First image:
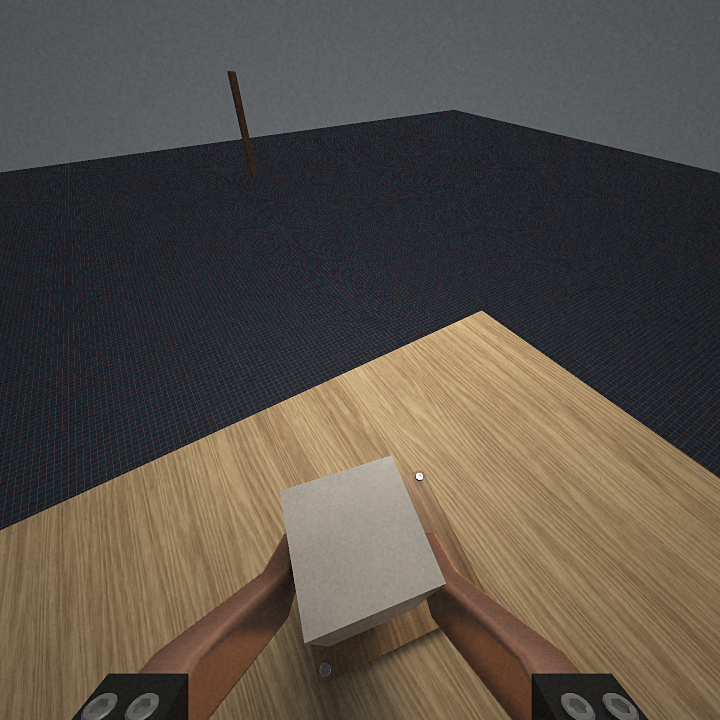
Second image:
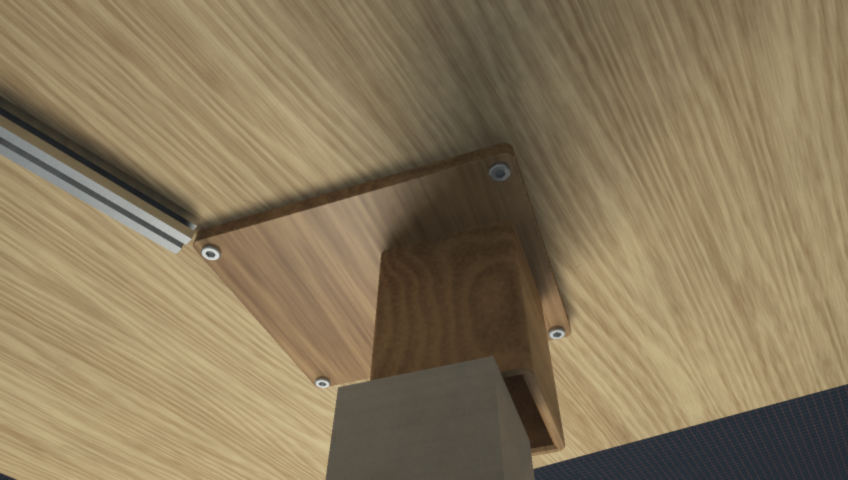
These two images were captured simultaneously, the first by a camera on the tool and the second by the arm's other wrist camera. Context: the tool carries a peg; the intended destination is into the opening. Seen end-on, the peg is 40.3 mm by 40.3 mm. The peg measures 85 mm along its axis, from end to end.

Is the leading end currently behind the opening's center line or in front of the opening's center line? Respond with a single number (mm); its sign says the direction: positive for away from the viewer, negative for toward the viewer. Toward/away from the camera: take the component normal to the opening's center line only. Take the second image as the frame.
-16.9
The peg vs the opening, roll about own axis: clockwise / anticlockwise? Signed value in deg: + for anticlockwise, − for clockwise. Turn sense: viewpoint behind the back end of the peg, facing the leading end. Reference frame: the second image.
-1
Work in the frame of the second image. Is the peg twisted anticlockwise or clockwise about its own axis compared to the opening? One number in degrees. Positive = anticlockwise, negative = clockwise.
-1
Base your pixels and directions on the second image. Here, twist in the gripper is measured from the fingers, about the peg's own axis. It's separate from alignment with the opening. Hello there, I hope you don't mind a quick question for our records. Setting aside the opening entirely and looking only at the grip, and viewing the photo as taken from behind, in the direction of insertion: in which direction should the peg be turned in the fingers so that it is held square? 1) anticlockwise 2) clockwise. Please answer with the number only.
2
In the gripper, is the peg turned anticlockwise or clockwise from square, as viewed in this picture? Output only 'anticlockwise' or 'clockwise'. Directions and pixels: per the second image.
anticlockwise
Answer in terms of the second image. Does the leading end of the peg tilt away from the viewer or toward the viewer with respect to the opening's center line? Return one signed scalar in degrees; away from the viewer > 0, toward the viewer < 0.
2
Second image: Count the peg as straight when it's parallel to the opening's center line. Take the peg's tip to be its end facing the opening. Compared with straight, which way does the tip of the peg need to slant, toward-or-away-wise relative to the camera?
Toward the camera
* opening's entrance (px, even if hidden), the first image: (340, 545)
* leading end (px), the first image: (357, 578)
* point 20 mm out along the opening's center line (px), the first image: (338, 534)
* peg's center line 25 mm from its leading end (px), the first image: (357, 569)
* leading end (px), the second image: (438, 415)
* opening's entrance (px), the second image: (471, 427)
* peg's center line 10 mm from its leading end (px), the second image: (439, 449)
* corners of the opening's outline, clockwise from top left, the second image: (379, 404), (522, 376), (554, 447), (429, 468)
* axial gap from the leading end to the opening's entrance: 5.8 mm
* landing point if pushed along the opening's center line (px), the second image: (438, 396)
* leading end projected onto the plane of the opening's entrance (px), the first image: (357, 581)
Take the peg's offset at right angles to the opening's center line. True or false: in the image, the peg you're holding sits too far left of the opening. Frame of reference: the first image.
False
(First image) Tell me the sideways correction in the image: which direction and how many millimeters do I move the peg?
Left, 9.6 mm
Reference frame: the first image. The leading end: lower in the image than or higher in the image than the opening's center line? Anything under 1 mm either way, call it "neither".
lower
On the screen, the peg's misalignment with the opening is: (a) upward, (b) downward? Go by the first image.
(b) downward
